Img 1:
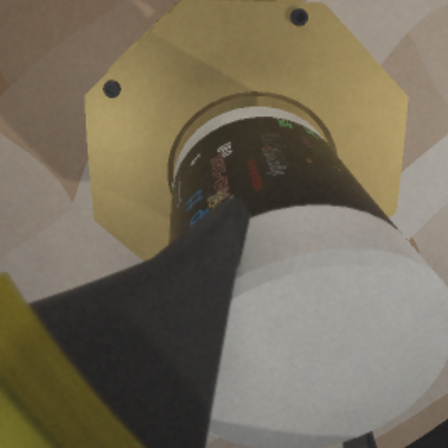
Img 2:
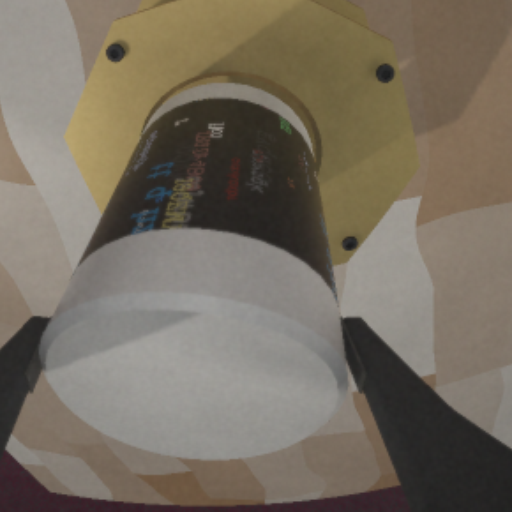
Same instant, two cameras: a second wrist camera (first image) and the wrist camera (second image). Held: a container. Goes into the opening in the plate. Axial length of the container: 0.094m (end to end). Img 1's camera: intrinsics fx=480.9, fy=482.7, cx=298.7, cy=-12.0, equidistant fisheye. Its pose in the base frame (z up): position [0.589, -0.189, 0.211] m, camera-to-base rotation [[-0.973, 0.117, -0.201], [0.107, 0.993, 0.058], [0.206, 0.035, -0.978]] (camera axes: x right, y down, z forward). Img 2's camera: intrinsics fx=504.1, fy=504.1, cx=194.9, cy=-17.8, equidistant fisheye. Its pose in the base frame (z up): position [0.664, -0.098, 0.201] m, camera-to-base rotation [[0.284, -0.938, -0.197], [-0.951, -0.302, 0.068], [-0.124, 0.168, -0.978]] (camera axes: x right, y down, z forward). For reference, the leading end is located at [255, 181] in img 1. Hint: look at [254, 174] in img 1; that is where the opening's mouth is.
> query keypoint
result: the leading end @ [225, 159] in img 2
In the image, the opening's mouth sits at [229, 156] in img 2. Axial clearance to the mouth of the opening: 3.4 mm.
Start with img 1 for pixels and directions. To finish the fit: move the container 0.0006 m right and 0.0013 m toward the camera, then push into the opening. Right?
Yes. It's already straight, so go ahead.
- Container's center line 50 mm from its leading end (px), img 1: [279, 257]
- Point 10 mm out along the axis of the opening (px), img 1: [258, 186]
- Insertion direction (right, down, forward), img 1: [-0.21, -0.03, 0.98]
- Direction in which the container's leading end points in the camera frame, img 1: [-0.21, -0.03, 0.98]
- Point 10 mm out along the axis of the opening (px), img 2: [227, 171]
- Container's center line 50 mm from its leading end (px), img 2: [211, 257]
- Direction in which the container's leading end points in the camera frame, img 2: [0.12, -0.17, 0.98]
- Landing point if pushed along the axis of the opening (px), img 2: [226, 154]
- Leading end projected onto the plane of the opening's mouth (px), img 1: [254, 178]
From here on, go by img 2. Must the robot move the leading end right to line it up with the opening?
Yes
